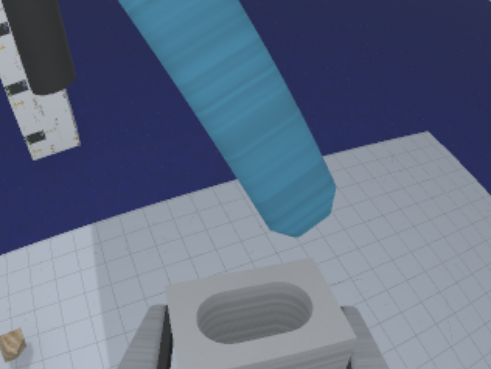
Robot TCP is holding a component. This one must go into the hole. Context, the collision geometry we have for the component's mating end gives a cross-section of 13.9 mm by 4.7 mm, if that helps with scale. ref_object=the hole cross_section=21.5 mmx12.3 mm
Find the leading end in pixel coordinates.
(311, 222)
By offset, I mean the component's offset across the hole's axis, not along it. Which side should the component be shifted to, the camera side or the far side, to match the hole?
The camera side, 9.9 mm.
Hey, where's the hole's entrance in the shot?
(255, 310)
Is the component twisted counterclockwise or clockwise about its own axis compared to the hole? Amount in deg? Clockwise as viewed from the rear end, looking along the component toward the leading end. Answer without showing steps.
8° counterclockwise
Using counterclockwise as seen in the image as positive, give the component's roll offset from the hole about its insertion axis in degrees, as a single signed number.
8
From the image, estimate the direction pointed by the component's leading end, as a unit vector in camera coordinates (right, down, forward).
[0.49, 0.68, 0.54]
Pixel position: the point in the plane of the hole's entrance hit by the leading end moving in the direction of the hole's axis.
(305, 276)
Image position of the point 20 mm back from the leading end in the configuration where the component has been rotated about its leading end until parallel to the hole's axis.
(321, 115)
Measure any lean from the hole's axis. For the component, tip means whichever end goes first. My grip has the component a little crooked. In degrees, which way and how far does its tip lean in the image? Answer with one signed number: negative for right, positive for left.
-28°
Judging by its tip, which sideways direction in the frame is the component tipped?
Right
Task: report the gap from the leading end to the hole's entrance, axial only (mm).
13.1
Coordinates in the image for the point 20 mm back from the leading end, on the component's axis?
(258, 127)
